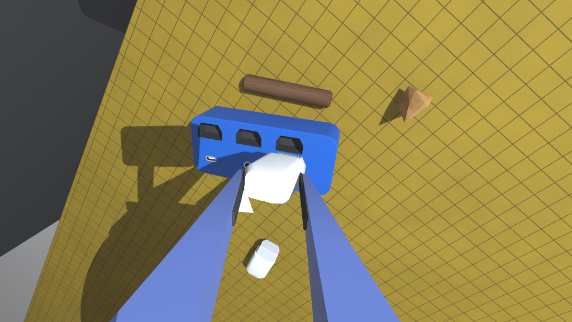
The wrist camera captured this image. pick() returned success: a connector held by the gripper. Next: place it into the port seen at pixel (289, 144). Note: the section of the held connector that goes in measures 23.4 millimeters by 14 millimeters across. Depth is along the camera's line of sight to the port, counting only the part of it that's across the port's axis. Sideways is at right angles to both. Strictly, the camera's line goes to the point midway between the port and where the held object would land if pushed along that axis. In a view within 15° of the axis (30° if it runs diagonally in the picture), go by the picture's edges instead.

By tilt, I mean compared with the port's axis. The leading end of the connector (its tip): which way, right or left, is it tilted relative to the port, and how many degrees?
Right, 8°

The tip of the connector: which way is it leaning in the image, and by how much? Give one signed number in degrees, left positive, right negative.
-8°

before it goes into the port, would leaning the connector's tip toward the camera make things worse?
no

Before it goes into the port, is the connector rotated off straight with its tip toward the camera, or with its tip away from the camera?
It's rotated with its tip away from the camera.

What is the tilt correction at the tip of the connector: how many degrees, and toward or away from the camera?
9° toward the camera

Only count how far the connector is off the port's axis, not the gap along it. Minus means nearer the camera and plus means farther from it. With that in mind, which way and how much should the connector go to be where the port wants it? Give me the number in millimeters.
+8.6 mm

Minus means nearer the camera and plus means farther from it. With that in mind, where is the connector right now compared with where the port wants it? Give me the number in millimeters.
-8.6 mm

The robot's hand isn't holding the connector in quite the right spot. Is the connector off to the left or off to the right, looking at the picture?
It's off to the right.

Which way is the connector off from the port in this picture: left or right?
right

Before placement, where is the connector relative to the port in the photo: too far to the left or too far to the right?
It's too far to the right.
